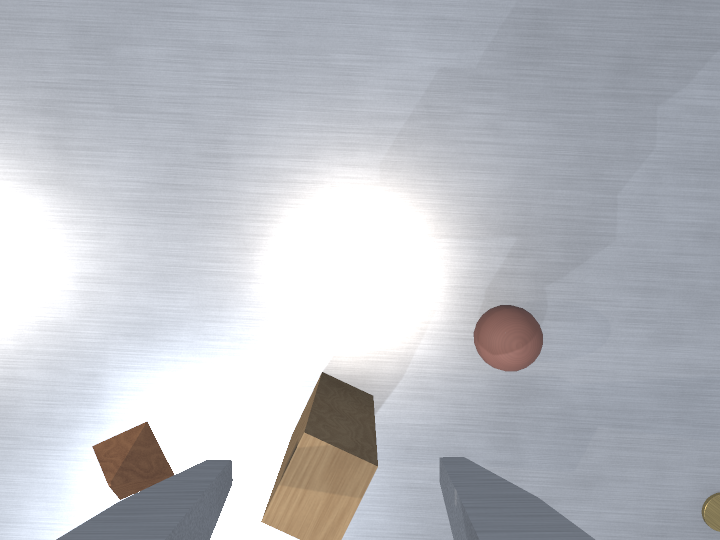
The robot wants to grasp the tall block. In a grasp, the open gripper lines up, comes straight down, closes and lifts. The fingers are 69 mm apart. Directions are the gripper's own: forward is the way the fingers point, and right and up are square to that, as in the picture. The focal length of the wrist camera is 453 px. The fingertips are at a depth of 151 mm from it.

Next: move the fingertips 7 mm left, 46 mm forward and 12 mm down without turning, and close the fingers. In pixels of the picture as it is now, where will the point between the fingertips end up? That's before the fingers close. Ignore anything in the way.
(327, 442)

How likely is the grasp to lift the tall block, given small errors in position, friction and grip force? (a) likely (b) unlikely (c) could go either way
a

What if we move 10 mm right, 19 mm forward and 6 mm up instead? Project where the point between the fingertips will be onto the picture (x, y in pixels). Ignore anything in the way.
(364, 427)

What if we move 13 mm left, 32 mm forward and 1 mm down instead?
(308, 430)
